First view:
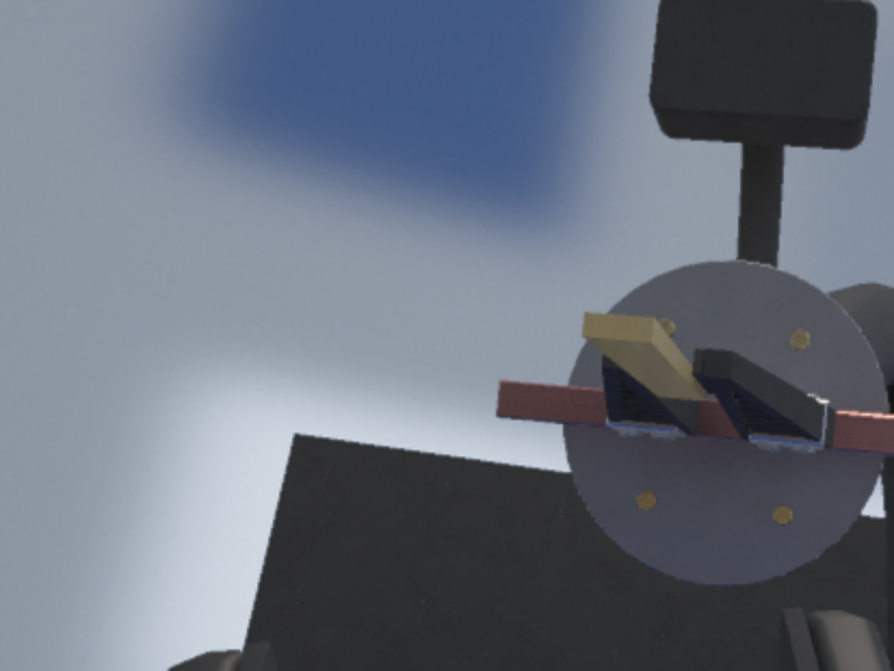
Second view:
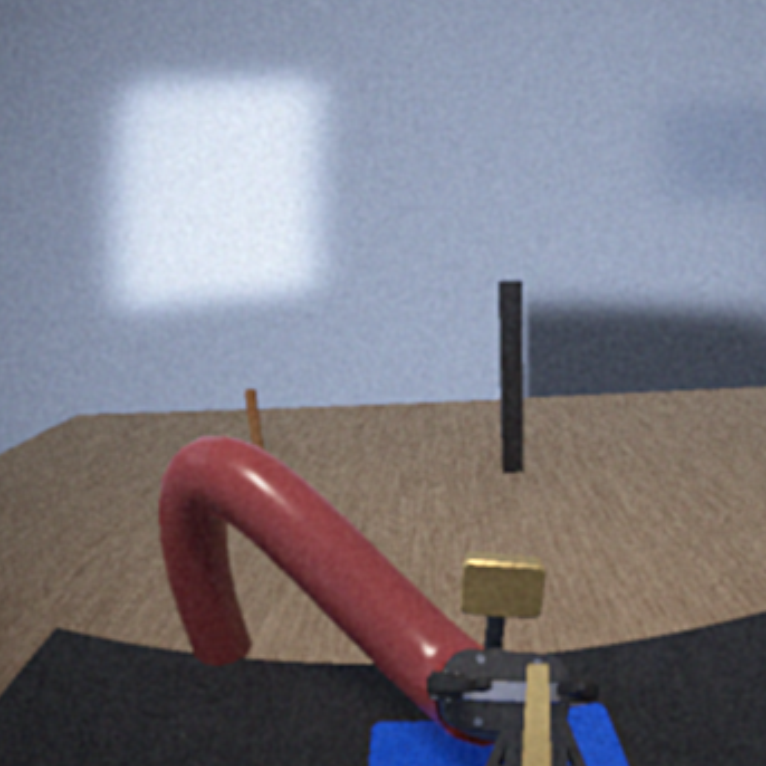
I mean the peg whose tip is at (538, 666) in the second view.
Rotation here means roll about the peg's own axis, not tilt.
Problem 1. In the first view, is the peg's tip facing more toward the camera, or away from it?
Toward
